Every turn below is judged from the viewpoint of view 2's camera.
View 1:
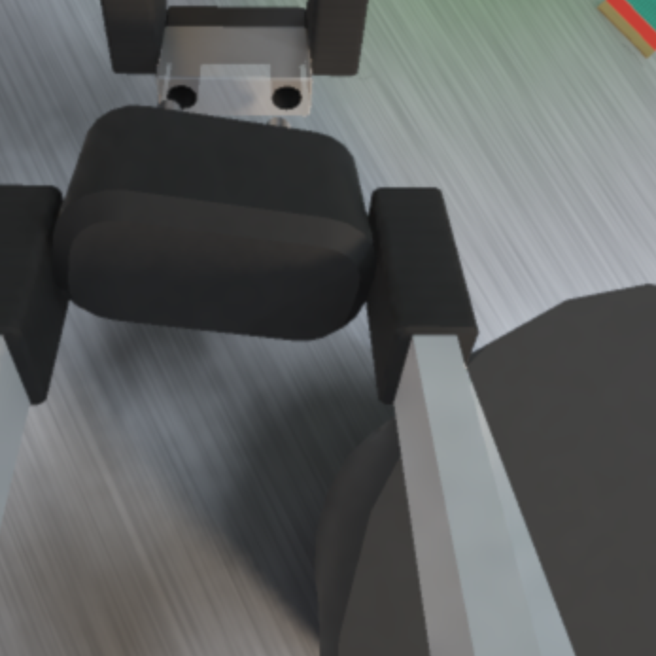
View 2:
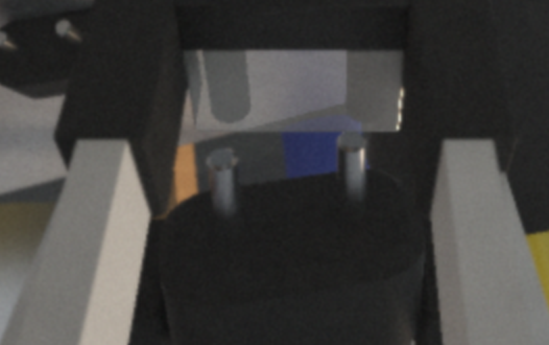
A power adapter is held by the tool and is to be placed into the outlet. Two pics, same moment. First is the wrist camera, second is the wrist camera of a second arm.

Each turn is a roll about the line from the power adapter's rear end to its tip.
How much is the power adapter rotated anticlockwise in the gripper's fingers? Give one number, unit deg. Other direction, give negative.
10
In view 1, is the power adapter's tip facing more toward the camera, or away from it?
Away
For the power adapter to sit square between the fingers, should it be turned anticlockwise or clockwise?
Clockwise
